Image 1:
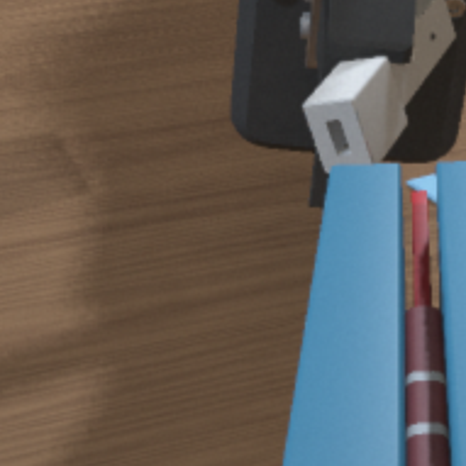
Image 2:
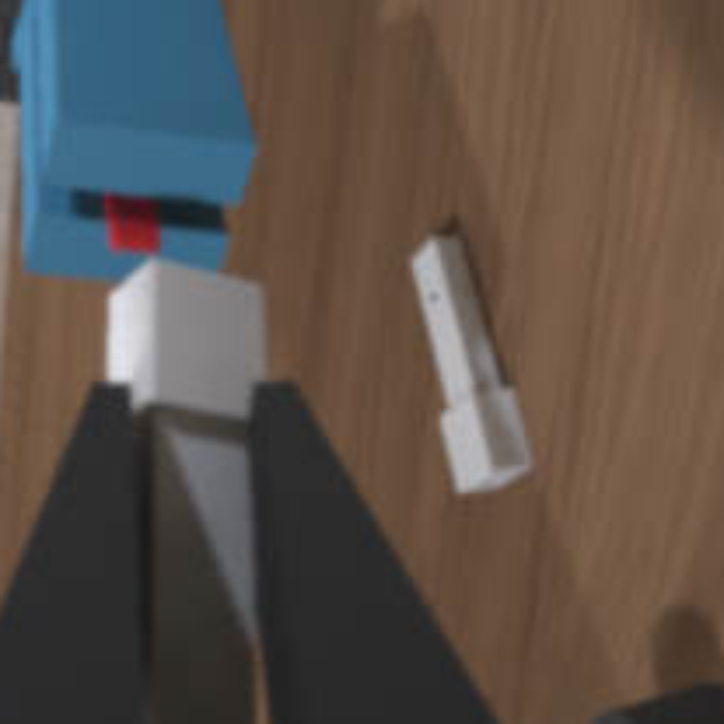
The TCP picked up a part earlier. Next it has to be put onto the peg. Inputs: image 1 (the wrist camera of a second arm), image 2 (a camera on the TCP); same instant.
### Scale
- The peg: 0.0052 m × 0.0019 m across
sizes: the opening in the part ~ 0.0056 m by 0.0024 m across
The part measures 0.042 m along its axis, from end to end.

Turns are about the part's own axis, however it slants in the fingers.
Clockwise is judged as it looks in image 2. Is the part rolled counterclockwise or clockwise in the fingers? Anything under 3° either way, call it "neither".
Clockwise
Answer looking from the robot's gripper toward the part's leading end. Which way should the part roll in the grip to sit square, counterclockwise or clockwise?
Counterclockwise
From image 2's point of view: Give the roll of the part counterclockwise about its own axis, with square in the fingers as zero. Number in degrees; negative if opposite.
-25
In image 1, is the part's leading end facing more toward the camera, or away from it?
Toward
